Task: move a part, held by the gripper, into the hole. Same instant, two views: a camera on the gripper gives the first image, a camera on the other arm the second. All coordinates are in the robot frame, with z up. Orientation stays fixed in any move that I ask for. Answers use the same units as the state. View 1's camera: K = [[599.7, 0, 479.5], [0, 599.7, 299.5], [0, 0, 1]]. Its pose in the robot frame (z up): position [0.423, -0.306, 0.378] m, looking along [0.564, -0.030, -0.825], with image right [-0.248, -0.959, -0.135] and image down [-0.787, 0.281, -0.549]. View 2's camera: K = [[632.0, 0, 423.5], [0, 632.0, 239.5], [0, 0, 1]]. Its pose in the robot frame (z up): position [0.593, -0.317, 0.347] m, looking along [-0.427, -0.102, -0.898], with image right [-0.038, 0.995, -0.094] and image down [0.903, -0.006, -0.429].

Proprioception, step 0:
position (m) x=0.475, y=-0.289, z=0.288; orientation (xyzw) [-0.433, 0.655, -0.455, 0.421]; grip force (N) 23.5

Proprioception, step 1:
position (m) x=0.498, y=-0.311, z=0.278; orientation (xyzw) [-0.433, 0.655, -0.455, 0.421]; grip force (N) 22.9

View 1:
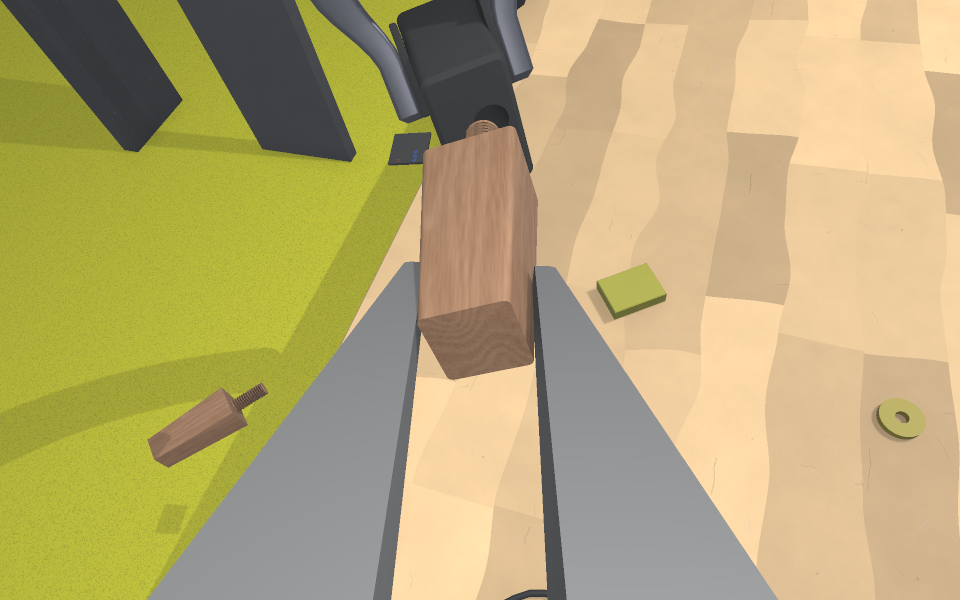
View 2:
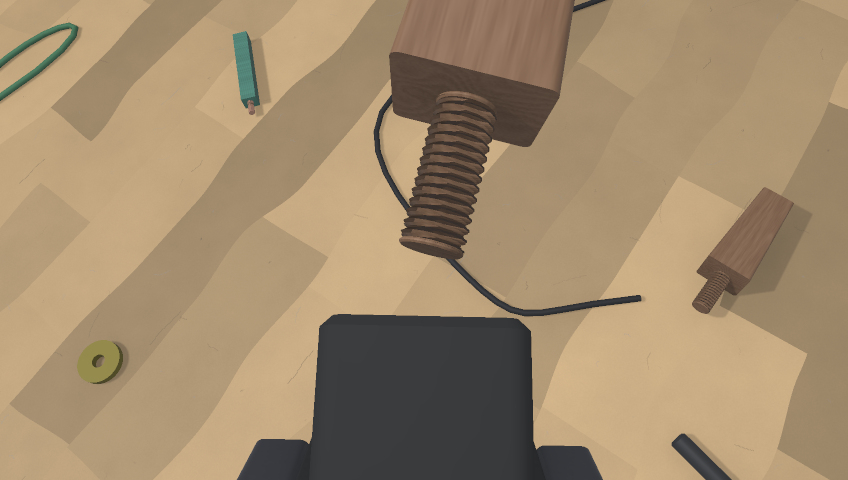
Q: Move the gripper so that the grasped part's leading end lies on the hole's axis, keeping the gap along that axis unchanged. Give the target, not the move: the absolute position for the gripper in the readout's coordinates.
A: x=0.497, y=-0.316, z=0.275
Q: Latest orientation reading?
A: [-0.433, 0.655, -0.455, 0.421]
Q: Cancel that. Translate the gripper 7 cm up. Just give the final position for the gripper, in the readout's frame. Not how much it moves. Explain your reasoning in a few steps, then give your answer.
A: Now at x=0.498, y=-0.311, z=0.278
Move by x=0.000, y=0.000, z=0.070
x: 0.498 + 0.000 = 0.498
y: -0.311 + 0.000 = -0.311
z: 0.278 + 0.070 = 0.348
Answer: x=0.498, y=-0.311, z=0.348
